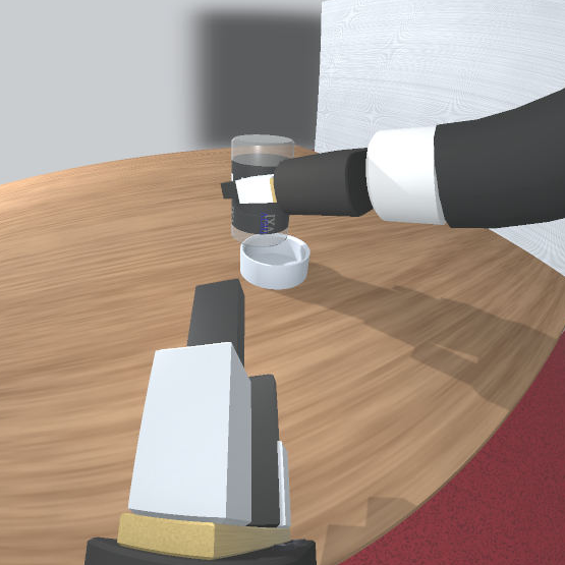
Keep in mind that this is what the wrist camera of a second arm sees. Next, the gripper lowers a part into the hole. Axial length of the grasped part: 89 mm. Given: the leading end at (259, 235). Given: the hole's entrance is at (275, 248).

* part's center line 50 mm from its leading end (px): (261, 183)
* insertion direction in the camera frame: [-0.01, 0.85, 0.52]
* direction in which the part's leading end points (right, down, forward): [-0.01, 0.85, 0.52]
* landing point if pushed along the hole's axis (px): (258, 245)
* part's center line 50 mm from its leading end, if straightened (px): (261, 183)
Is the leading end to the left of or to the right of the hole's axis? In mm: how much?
left, 15.6 mm
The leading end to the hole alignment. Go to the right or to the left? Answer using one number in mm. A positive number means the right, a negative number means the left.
+15.6
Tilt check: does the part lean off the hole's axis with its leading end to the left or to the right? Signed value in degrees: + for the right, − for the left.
0.0
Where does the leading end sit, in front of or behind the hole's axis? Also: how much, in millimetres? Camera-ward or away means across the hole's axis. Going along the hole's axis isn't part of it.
behind, 2.4 mm
